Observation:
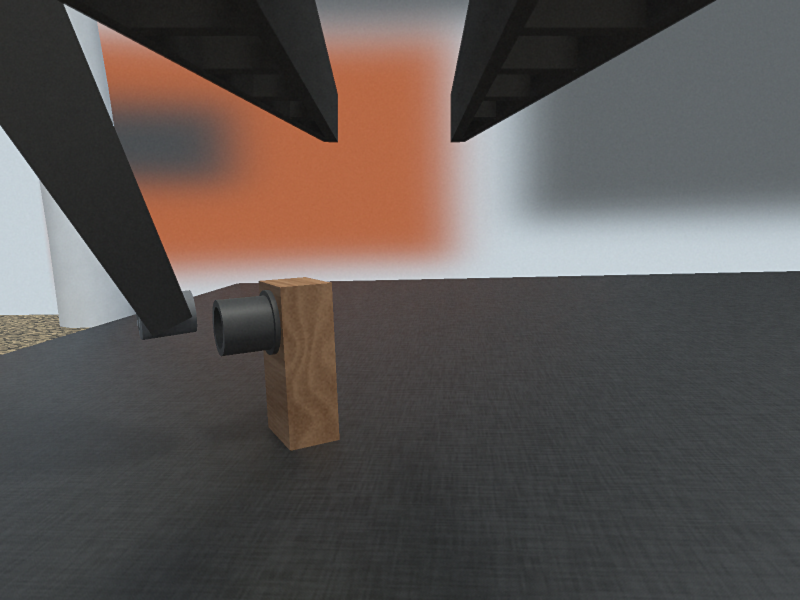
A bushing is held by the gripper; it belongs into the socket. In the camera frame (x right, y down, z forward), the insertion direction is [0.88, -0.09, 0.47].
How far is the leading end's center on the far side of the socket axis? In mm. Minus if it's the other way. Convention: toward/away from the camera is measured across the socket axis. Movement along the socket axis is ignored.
-2
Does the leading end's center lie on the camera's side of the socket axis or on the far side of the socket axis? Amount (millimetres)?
2 mm to the camera's side
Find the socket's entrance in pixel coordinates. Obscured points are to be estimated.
(218,328)
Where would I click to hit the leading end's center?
(192,311)
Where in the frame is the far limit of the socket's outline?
(214,328)
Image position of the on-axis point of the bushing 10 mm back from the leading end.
(162,315)
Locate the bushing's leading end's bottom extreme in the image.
(195,331)
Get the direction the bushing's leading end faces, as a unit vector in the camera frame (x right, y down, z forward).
[0.88, -0.14, 0.46]
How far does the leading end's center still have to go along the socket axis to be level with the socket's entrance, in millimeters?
8 mm
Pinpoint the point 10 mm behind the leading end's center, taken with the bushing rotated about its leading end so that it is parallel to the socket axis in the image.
(162,314)
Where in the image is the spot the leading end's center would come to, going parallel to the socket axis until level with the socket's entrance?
(217,308)
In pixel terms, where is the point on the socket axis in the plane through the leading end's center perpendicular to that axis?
(194,330)
